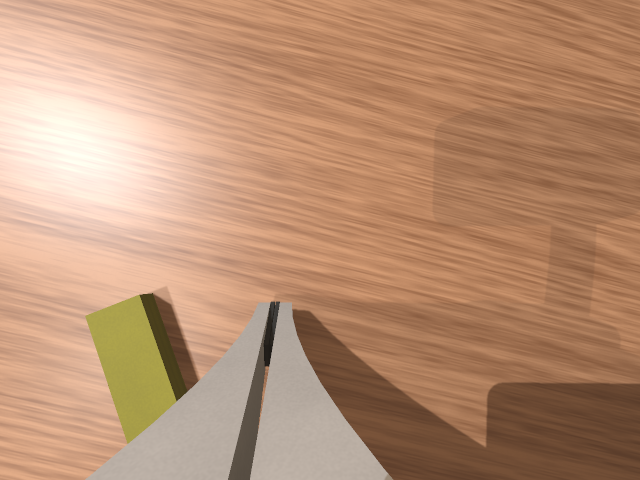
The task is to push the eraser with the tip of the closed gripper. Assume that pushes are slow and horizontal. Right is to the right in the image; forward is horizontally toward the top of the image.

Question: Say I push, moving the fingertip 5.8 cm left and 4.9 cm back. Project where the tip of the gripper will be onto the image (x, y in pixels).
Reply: [120, 443]

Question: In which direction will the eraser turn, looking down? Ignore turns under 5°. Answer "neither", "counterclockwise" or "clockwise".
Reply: clockwise
